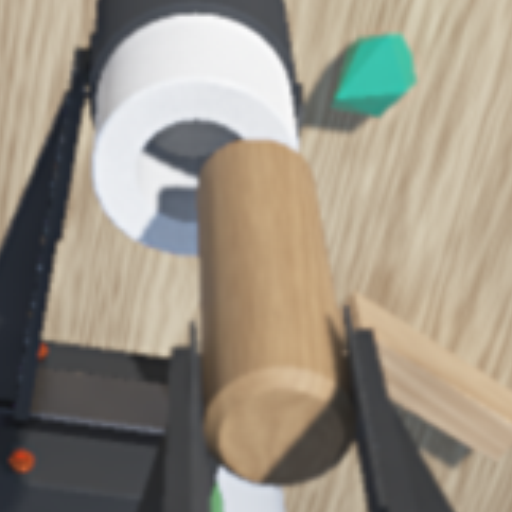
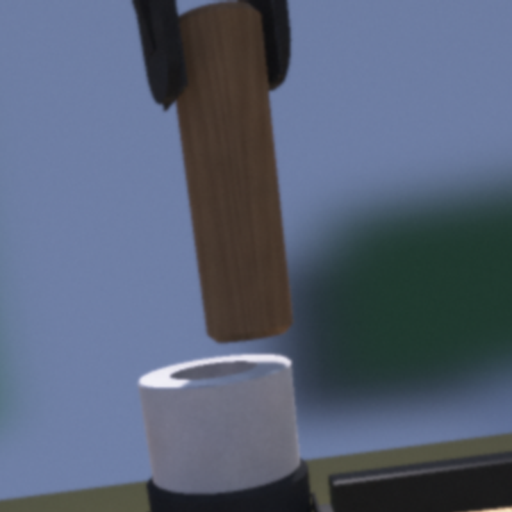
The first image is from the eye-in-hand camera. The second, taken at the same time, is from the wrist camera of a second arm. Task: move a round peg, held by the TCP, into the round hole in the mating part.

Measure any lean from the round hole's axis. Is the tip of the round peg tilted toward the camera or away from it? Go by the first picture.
away
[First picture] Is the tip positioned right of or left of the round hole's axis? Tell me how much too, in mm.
right, 8.2 mm
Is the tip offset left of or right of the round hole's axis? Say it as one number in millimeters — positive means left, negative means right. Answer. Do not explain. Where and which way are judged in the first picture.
-8.2
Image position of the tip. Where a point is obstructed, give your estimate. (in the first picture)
(255,185)
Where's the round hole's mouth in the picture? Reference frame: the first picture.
(195,172)
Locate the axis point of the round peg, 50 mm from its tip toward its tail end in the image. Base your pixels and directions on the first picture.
(277,405)
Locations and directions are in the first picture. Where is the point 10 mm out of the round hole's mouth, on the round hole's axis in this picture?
(197,209)
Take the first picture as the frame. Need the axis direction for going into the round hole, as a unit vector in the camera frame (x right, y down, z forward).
[0.00, -0.61, 0.80]
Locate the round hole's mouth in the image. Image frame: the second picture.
(213,370)
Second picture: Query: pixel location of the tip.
(250,337)
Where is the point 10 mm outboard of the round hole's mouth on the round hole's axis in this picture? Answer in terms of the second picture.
(206,317)
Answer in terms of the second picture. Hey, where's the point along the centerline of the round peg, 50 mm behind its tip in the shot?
(216,52)
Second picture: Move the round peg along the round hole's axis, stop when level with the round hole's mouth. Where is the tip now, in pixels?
(253,362)
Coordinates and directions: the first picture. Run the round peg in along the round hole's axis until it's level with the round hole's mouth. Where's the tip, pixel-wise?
(253,167)
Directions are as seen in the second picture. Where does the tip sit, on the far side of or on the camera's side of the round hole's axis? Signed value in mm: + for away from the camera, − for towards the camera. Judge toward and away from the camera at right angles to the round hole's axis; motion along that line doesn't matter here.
2.4
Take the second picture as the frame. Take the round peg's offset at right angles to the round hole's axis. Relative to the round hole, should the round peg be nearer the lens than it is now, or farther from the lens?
Nearer
